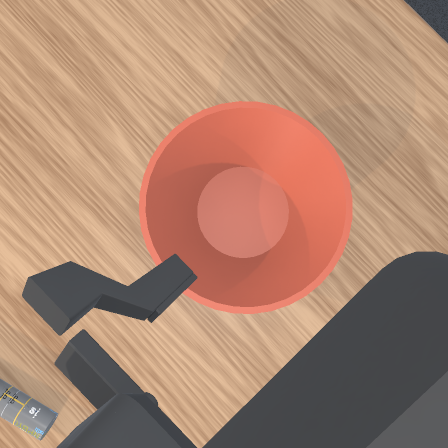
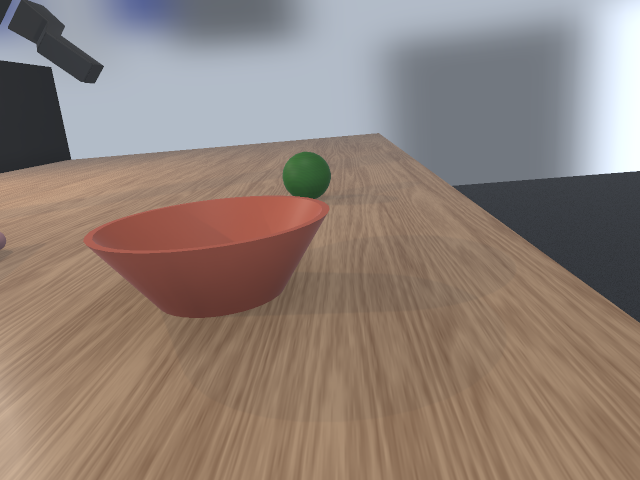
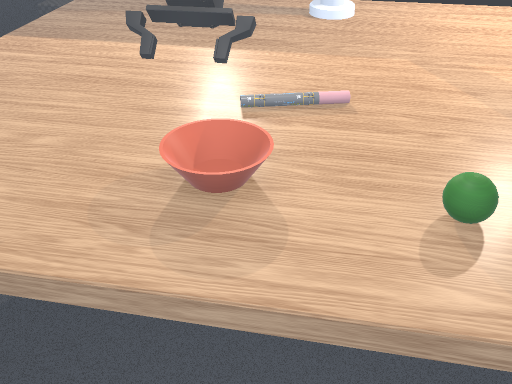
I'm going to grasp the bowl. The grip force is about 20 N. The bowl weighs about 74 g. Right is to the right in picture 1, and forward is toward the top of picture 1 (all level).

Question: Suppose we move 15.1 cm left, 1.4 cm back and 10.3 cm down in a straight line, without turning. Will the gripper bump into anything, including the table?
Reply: Yes.
